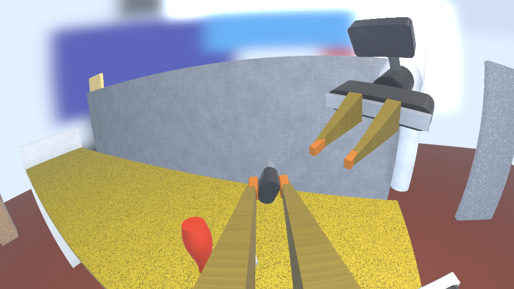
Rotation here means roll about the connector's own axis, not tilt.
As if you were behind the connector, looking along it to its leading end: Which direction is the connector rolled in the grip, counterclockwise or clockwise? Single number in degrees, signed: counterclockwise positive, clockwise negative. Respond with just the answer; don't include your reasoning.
-26
